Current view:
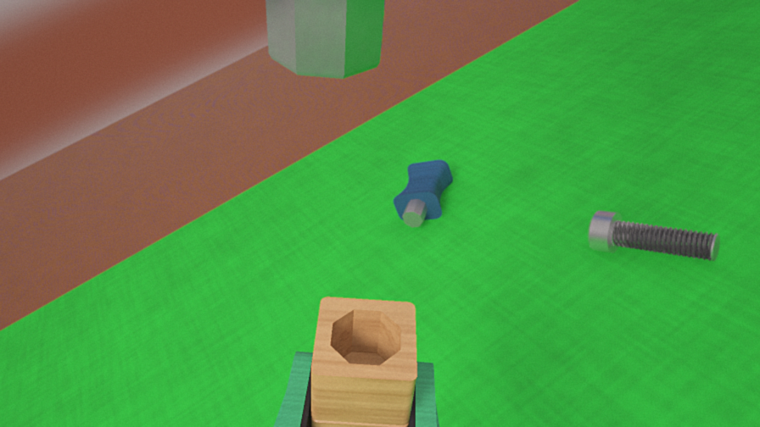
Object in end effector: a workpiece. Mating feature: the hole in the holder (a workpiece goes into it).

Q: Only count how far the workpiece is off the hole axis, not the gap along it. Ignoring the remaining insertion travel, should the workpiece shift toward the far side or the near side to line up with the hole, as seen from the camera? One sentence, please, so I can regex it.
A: It should shift toward the far side.

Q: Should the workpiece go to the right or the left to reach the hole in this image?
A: The right

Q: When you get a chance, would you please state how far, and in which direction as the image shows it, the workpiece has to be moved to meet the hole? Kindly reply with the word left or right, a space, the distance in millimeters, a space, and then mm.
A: right 9.0 mm

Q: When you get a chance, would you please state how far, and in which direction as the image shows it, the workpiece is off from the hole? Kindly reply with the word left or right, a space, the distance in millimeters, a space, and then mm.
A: left 9.0 mm
